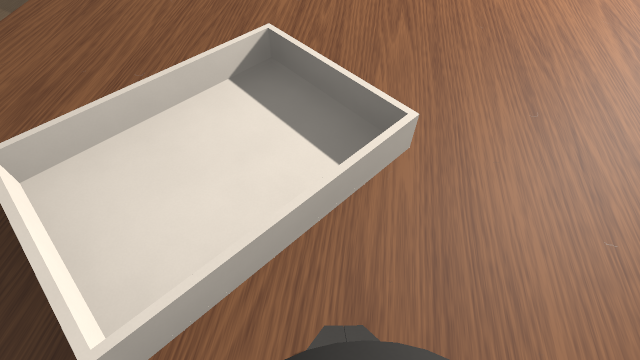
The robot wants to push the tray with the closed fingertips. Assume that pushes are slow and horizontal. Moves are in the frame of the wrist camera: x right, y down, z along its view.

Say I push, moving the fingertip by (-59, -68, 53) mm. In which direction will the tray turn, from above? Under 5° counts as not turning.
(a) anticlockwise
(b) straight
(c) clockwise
b

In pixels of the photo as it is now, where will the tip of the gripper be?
(223, 158)

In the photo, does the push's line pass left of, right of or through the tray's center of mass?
Through it

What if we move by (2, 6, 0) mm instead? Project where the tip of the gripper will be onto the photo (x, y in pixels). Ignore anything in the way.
(347, 350)

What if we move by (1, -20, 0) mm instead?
(346, 278)
